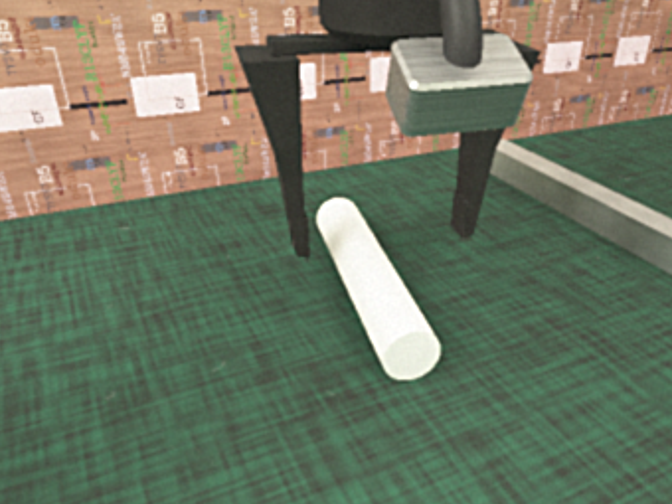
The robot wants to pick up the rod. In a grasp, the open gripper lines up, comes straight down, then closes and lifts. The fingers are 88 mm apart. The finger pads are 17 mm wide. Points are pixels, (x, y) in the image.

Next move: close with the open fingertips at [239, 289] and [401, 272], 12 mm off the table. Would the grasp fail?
No.
